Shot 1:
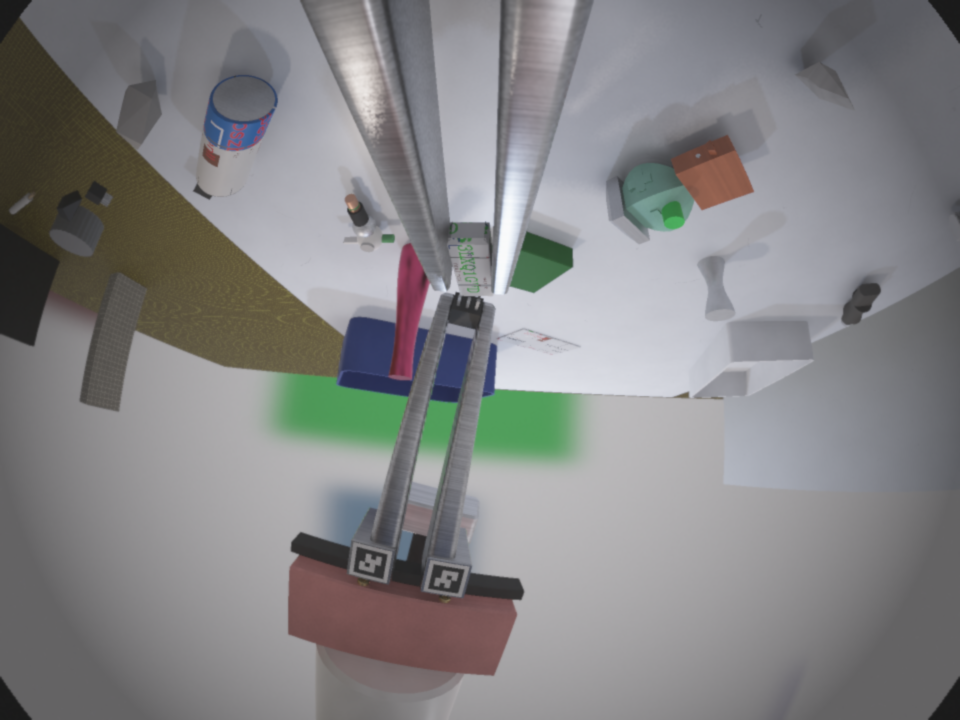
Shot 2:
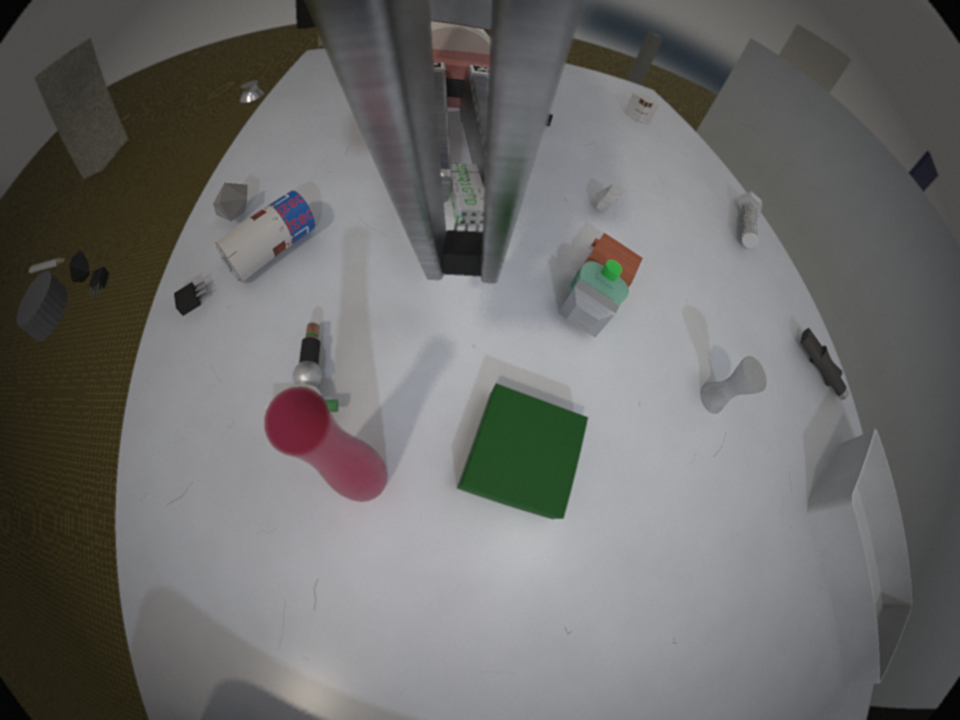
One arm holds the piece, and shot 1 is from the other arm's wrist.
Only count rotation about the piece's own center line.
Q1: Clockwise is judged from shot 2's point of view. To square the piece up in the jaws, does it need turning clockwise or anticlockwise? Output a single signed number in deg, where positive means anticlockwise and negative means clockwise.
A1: 0
